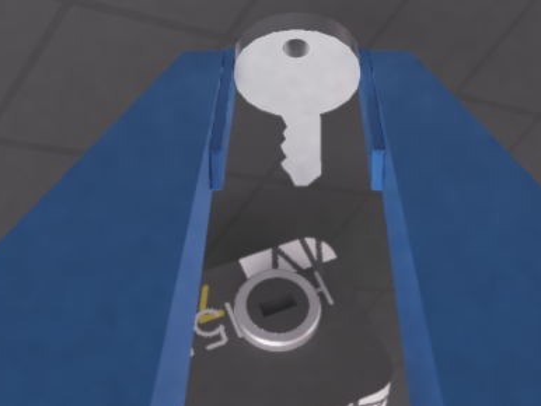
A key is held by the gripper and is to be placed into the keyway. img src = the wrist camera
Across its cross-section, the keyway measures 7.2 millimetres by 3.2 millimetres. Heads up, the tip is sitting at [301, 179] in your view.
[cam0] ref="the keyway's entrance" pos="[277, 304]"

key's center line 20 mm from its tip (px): [298, 100]
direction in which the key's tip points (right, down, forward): [0.02, 0.74, 0.67]
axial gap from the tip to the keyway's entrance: 43 mm
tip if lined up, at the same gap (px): [286, 165]
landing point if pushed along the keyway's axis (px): [290, 317]
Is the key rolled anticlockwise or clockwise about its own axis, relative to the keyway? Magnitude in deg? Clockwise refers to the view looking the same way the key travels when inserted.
clockwise, 23°
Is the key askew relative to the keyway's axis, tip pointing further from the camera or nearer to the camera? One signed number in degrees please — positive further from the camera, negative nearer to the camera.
1
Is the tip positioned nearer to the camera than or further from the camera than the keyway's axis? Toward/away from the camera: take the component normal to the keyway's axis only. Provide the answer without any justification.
nearer
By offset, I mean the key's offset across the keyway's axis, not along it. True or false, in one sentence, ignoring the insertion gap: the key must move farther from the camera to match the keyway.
True, it must move farther from the camera.
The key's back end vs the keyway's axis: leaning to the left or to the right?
left
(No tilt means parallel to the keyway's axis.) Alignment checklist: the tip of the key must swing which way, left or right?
left
